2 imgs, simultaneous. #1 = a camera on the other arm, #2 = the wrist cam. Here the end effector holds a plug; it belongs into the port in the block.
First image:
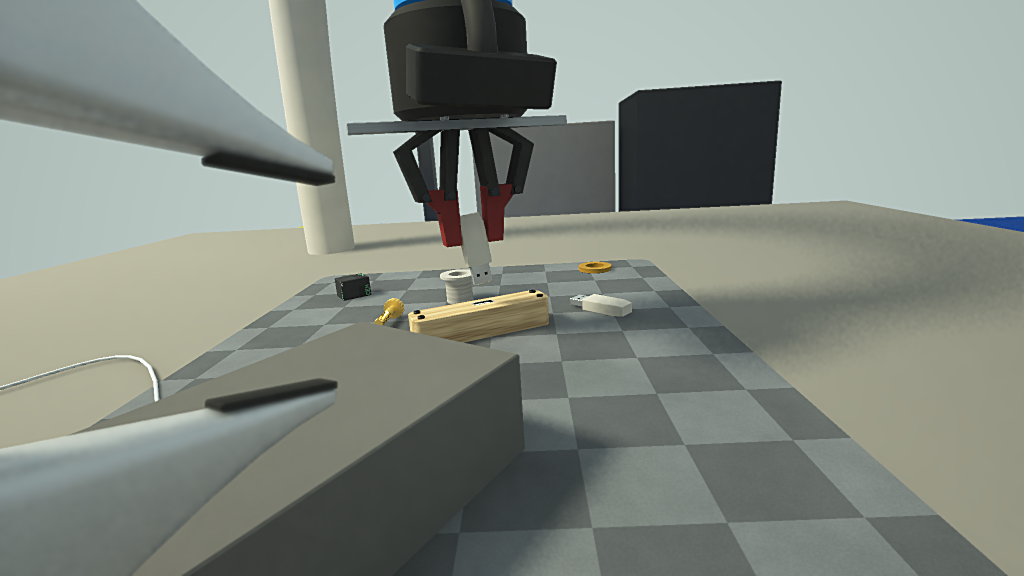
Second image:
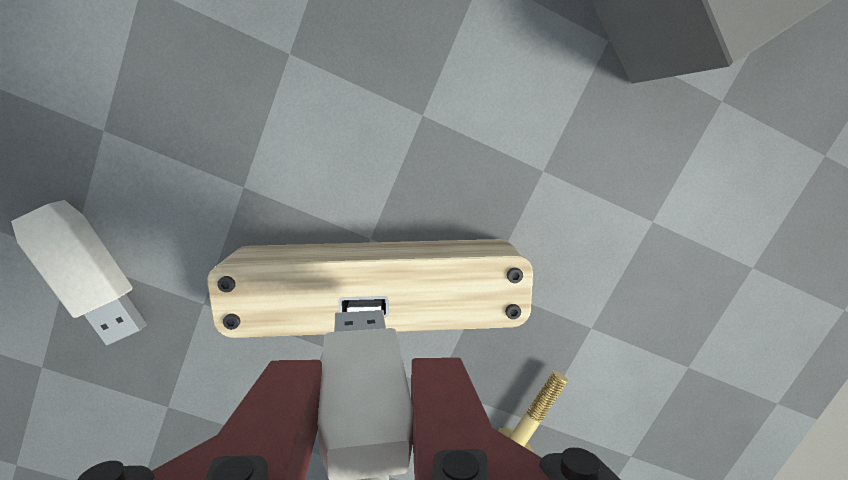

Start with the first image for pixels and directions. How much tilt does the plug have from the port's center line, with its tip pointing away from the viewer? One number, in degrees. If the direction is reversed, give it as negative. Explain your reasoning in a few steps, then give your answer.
If it were straight, the plug would be seen about 75° from end-on
It's seen about 78° from end-on
Its rear end leans 78 - 75 = 3° away from the viewer, so its tip points toward the viewer
=> -3
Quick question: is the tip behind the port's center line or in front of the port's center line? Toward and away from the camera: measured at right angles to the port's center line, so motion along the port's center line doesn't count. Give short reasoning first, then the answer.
The first image: tip at (483, 282), port at (483, 302)
The second image: tip at (359, 318), port at (363, 307)
Let g be the gap along the axis, d the offset away from the first image's camera, and s the offset to the right in the first image
s ≈ 1.0 mm
In the first image it looks 12.8 mm out along the axis: 0.96 g + 0.29 d = 12.8
In the second image it looks 2.9 mm out along the axis: 0.41 g + 0.91 d - 0.1 s = 2.9
Solving: g = 14.3 mm, d = -3.1 mm
=> in front
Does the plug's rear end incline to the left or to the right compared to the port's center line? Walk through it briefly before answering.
Tip at (483, 282)
30 mm back along its center line: (472, 236)
If it were straight, that would be at (479, 236)
The difference has a component of 6.6 px to the left
At about 1.6 px/mm, that's 6.6 / 1.6 = 4.1 mm
Its rear end leans asin(4.1 / 30) = 8° that way, so its tip points to the right
=> left
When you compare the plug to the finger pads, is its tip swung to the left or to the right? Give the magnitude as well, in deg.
7° right
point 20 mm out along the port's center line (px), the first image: (480, 272)
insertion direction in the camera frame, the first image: [0.06, 0.96, 0.27]
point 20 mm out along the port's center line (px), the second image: (357, 341)
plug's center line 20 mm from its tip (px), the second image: (362, 367)
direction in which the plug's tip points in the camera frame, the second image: [-0.17, -0.34, 0.92]
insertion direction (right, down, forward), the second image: [-0.06, -0.26, 0.96]
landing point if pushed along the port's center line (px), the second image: (363, 296)
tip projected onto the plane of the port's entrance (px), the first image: (484, 303)
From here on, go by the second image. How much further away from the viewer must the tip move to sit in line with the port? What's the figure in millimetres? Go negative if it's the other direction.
3.3
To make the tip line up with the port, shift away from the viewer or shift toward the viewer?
away
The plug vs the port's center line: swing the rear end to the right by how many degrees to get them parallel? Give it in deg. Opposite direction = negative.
-7
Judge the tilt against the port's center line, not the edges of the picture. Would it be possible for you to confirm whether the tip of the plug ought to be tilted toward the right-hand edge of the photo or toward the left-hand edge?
It ought to be tilted toward the right-hand edge.
